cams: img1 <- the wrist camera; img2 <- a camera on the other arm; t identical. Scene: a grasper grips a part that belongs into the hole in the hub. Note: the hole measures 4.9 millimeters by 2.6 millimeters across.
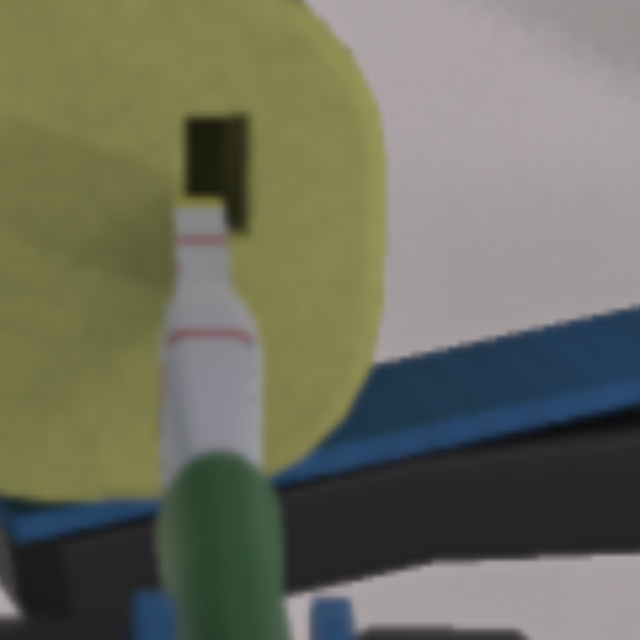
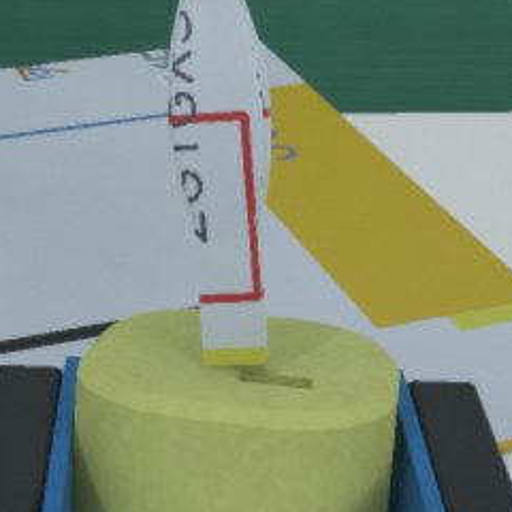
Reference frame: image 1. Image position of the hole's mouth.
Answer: [215, 175]
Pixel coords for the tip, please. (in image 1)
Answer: [197, 245]
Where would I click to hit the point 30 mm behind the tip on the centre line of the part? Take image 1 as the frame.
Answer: [222, 580]
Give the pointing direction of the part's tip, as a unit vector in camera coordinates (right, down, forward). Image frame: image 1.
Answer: [0.04, -0.31, 0.95]
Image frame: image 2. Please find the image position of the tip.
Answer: [236, 361]
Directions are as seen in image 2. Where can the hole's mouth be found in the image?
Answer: [275, 377]
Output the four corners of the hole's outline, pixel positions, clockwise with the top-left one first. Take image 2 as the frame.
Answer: [242, 367], [312, 375], [309, 388], [237, 379]
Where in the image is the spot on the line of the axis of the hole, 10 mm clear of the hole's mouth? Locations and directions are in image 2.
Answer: [285, 235]
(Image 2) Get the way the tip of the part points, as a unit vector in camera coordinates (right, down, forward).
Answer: [0.07, 1.00, 0.06]
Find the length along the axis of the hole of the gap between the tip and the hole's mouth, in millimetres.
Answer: 0.5 mm
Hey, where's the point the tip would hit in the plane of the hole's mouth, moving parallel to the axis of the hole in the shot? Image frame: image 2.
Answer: [236, 369]
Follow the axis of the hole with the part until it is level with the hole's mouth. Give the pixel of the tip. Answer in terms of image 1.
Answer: [196, 242]
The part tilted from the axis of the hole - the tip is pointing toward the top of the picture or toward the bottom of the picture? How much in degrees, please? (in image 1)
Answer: Up, 8°
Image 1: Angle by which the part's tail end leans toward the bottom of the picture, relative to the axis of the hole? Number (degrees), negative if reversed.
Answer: 8
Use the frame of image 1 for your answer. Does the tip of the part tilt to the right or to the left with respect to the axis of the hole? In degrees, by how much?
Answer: Right, 5°
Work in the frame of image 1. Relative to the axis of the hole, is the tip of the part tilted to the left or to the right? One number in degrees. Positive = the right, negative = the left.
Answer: 5
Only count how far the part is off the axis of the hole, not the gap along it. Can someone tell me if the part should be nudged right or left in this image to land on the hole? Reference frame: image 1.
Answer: It should be nudged right.
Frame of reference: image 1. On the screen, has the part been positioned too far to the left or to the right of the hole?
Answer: It has been positioned too far to the left.
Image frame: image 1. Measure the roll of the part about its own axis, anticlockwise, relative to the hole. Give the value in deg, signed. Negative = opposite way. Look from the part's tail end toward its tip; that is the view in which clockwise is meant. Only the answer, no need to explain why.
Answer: 1
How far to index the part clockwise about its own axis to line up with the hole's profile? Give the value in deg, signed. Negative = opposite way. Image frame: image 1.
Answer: 1
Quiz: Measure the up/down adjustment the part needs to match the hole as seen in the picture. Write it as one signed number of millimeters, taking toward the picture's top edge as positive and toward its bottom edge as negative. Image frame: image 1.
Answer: +2.8 mm
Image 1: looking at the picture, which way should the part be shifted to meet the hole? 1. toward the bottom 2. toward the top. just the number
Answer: 2
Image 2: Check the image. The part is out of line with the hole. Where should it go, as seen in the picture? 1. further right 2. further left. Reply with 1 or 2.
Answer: 1
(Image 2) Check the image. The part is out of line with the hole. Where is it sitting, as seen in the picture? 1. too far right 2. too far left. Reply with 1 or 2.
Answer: 2
